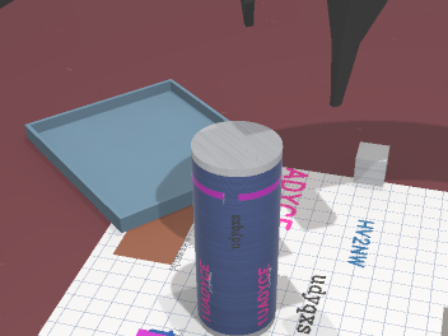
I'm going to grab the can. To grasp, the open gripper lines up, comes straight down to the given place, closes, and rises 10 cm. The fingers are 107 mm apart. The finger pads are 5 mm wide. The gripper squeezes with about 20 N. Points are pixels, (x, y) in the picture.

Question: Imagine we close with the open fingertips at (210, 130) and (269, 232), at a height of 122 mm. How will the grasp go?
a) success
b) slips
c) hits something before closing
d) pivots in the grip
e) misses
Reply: a
